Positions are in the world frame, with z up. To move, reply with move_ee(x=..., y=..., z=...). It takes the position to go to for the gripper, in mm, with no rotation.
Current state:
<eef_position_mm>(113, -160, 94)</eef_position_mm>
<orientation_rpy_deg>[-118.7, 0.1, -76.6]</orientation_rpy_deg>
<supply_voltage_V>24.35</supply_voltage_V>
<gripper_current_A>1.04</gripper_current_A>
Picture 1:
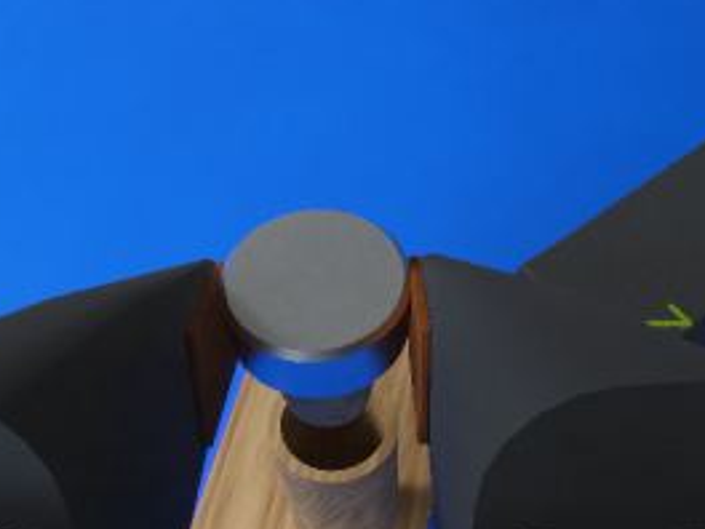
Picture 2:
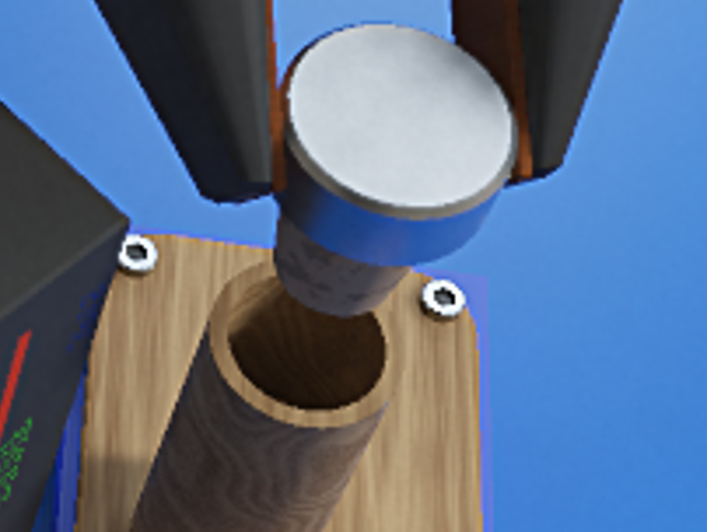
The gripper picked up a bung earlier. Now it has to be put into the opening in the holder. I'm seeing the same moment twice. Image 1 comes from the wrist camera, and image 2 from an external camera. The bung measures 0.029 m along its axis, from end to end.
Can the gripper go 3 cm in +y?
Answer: move_ee(x=113, y=-130, z=94)
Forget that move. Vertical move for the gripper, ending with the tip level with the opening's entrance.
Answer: move_ee(x=113, y=-160, z=79)
